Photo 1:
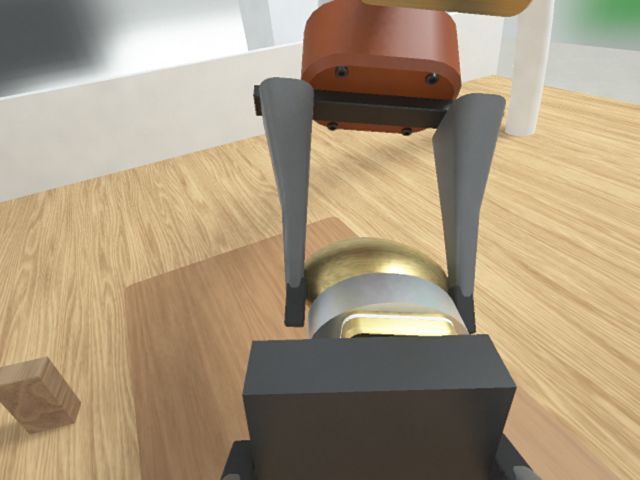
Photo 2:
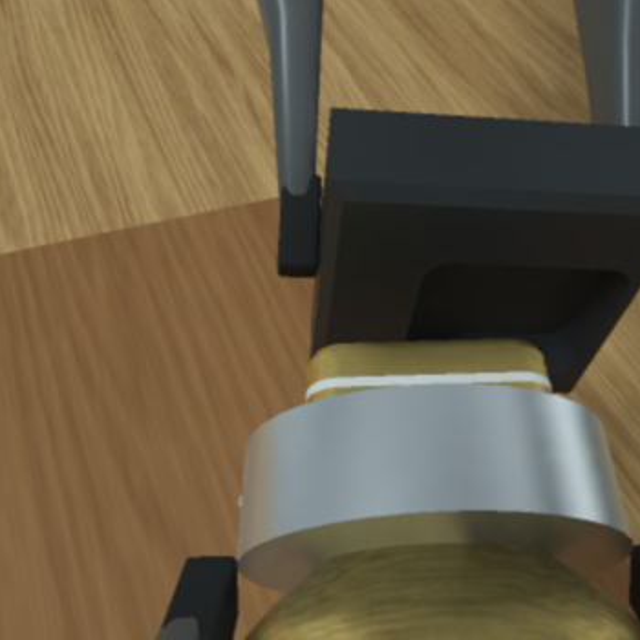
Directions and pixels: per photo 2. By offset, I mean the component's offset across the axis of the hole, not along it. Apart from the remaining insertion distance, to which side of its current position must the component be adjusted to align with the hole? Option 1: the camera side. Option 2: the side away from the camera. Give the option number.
2
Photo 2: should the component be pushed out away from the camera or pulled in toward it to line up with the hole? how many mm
pushed out away from the camera, 5.7 mm
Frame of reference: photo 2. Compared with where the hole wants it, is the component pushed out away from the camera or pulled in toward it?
Pulled in
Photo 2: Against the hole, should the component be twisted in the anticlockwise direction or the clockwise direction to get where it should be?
clockwise
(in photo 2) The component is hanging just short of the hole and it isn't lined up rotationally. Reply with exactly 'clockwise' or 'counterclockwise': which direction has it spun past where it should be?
counterclockwise
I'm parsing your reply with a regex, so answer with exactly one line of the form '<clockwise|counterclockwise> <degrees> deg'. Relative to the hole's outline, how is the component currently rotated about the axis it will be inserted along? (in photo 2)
counterclockwise 5.8 deg
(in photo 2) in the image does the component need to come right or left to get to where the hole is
right
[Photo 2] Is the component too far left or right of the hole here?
left
